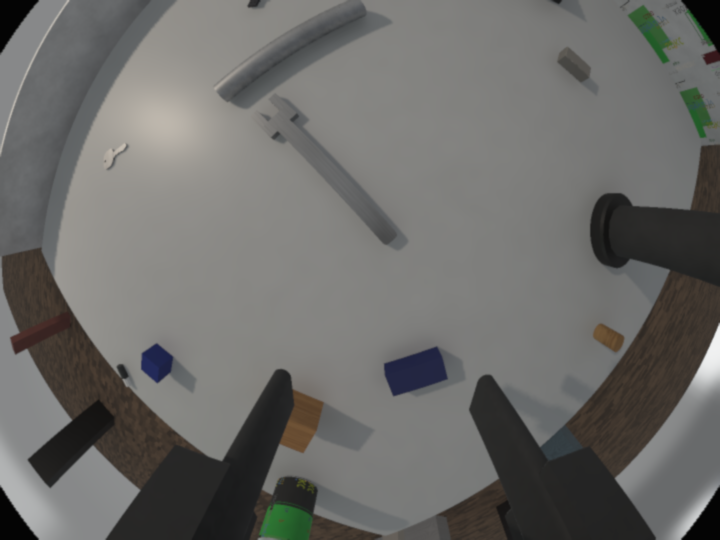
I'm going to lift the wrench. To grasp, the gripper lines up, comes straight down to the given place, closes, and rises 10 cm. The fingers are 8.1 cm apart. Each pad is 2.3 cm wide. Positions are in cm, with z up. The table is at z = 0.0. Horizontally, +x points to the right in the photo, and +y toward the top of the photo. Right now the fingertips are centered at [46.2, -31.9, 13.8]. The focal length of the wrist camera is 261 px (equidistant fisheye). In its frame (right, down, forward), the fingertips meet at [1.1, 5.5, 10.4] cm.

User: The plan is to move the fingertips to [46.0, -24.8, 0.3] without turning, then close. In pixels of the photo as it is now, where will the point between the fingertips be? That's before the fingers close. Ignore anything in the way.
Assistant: [376, 221]

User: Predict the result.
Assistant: It's held firmly, and lifts cleanly.

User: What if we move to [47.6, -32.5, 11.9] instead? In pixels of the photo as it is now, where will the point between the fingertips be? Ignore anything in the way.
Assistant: [408, 382]

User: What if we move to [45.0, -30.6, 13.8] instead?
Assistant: [355, 372]
